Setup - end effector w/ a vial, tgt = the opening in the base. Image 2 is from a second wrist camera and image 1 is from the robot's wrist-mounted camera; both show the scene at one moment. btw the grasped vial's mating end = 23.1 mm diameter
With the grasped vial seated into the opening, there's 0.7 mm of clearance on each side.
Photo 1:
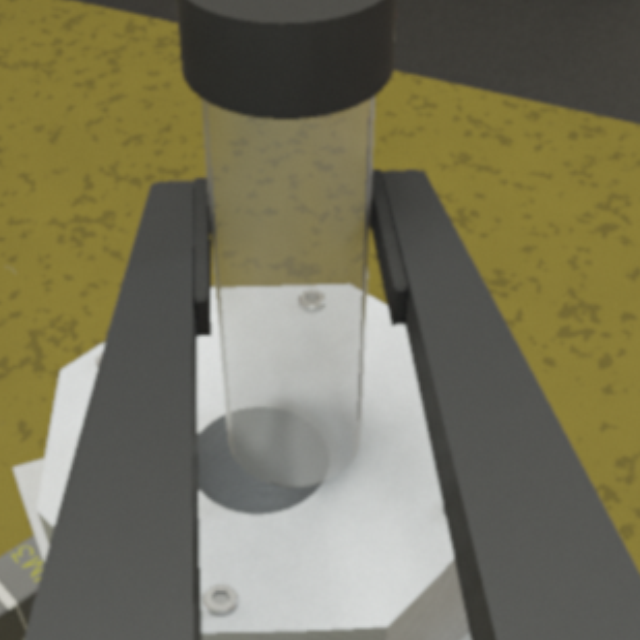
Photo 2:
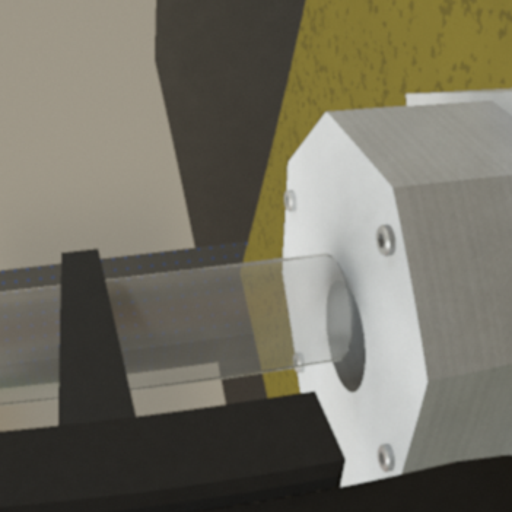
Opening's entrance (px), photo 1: x=258, y=458
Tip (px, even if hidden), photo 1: x=294, y=438
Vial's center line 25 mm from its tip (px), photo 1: x=292, y=340
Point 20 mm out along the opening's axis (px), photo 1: x=254, y=382
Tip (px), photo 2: x=335, y=306
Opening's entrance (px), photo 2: x=344, y=336
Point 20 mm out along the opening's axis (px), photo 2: x=255, y=350
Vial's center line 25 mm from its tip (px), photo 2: x=221, y=322
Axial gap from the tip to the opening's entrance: 1.8 mm
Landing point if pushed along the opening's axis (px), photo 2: x=343, y=305
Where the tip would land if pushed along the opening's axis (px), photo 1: x=294, y=445
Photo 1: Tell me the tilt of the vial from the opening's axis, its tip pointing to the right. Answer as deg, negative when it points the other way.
0
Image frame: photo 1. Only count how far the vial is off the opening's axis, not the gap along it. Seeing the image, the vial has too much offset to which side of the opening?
The right
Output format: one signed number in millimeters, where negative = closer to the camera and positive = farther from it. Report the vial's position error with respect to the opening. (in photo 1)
2.8
